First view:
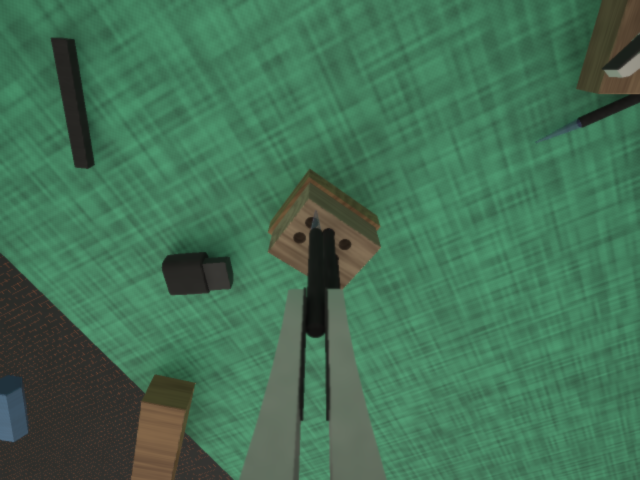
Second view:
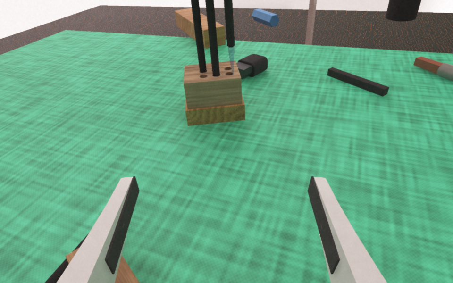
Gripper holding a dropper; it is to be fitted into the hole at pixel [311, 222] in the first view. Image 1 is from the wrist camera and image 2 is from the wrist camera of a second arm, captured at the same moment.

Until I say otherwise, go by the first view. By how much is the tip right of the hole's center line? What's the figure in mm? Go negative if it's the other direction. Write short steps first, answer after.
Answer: Tip at [316, 211], hole at [311, 222]
Gap along the axis ≈ 1.9 mm
Pushed straight in, it lands at [316, 209]
Its miss has a component of 3.9 px right
Scale that way ≈ 1.97 px/mm
Offset = 3.9 / 1.97 = 2.0 mm
Final answer: +2.0
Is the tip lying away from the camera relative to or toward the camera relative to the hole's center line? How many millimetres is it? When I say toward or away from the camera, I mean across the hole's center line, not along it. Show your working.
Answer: The first view: tip at [316, 211], hole at [311, 222]
The second view: tip at [232, 74], hole at [229, 73]
Let g be the gap along the axis, d the offset away from the first view's camera, and s the offset to the right in the first view
s ≈ 2.0 mm
In the first view it looks -5.8 mm out along the axis: 0.43 g + 0.9 d - 0.01 s = -5.8
In the second view it looks -1.1 mm out along the axis: 0.92 g + 0.32 d - 0.25 s = -1.1
Solving: g = 1.9 mm, d = -7.3 mm
Final answer: 7.3 mm toward
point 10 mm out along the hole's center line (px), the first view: [311, 231]
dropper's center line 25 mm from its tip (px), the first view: [315, 234]
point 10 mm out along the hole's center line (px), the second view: [228, 62]
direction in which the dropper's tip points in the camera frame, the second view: [0.07, 0.80, 0.60]
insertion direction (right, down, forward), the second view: [0.06, 0.80, 0.60]
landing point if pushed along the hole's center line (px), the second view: [233, 77]
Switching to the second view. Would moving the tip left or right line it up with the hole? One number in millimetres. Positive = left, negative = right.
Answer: +3.1
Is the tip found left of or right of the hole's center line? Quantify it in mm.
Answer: 3.1 mm right
